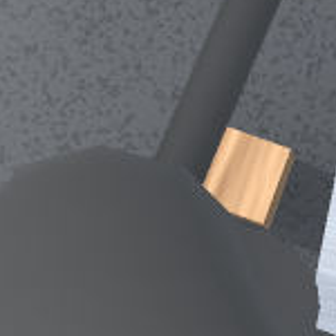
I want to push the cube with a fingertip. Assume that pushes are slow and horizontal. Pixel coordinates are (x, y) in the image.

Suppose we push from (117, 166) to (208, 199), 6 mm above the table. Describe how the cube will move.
It slides, and turns counterclockwise by about 50° (seen from above).

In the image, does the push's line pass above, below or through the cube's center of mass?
Below it

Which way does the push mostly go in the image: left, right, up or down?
right
